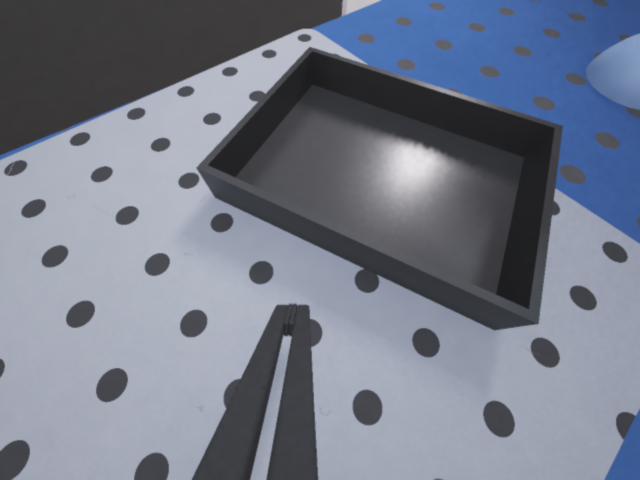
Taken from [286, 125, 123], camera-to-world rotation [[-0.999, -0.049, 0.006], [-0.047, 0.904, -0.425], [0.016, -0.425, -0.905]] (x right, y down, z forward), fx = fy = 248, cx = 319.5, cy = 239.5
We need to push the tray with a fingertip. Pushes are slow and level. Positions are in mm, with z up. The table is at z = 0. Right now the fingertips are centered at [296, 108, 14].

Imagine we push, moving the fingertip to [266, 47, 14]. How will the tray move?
It slides along with almost no turn.
